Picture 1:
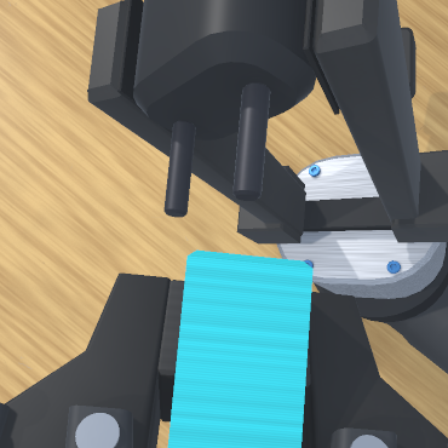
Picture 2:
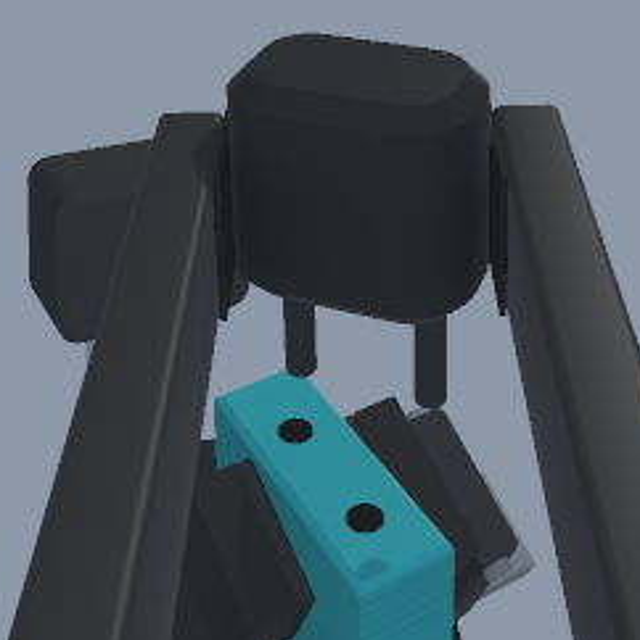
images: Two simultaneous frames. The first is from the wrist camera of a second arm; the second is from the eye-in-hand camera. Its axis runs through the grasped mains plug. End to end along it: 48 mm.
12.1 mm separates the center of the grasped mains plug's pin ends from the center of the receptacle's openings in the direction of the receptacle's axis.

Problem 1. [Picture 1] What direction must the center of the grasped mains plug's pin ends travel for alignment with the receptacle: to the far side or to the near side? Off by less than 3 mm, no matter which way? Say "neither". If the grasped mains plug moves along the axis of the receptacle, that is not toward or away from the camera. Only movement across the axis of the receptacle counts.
neither

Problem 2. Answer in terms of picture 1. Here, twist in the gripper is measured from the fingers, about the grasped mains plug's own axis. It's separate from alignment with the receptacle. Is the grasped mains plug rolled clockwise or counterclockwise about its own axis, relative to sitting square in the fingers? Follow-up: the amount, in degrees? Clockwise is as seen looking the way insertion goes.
clockwise, 22°

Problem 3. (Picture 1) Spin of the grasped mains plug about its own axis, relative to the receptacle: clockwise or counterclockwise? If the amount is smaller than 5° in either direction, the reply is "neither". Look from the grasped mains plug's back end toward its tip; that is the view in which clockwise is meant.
counterclockwise

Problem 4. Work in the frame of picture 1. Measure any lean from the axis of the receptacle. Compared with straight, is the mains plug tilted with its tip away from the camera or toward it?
It's tilted with its tip away from the camera.

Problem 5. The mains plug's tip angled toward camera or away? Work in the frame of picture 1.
away

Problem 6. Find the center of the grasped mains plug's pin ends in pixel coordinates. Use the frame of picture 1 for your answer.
x=207, y=207

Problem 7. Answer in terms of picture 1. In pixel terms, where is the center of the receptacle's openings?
x=235, y=281

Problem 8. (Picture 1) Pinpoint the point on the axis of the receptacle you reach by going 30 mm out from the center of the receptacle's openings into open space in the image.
x=250, y=112

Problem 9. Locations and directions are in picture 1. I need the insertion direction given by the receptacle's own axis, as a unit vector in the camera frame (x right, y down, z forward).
[-0.09, 0.99, -0.12]

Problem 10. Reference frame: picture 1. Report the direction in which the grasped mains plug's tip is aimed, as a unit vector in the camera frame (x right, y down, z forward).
[-0.09, 0.99, -0.09]

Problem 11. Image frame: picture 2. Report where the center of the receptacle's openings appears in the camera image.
x=328, y=472

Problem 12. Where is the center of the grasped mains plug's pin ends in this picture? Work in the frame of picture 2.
x=364, y=385

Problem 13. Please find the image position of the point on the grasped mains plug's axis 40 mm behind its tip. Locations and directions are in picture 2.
x=358, y=124

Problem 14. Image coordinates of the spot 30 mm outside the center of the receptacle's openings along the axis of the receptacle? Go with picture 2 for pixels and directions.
x=326, y=289

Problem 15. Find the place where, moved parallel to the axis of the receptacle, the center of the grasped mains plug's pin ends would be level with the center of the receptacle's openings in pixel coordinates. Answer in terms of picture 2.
x=364, y=456

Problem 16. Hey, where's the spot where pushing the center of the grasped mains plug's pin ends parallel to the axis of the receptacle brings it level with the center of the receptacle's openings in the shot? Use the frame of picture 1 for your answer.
x=200, y=278

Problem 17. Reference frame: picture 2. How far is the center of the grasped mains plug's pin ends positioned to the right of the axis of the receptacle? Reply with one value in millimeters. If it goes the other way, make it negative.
5.0

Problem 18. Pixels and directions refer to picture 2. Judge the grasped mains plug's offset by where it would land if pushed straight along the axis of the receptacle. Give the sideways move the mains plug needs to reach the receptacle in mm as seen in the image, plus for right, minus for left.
-5.0 mm
